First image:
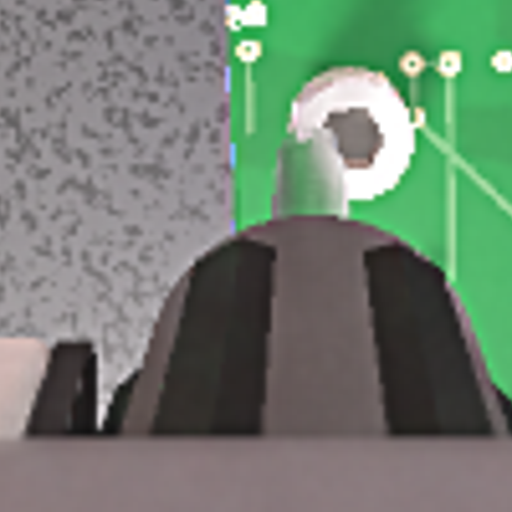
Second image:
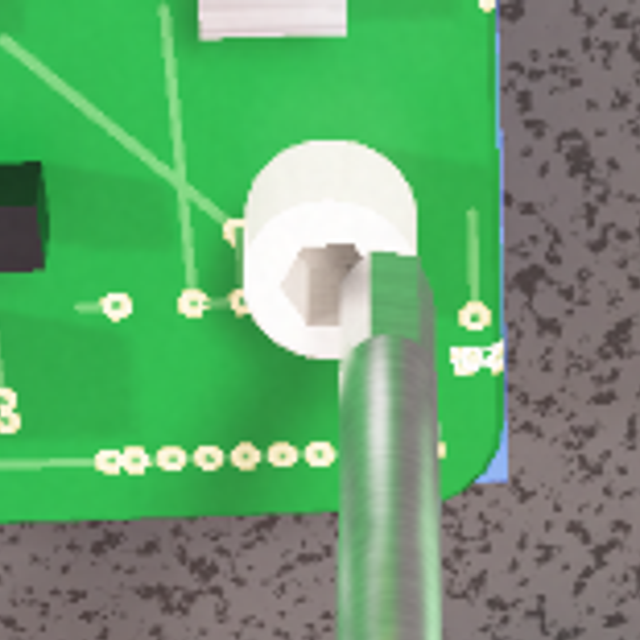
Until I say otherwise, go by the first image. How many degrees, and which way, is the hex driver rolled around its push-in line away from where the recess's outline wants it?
11° clockwise.
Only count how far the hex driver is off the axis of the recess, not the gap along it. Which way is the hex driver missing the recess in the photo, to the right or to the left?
It's missing it to the left.
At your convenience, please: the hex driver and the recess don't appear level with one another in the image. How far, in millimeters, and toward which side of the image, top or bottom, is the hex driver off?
Toward the bottom, 0.9 mm
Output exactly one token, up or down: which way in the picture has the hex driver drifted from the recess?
down
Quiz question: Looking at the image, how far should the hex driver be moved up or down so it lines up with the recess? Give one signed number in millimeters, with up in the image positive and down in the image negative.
+0.9 mm
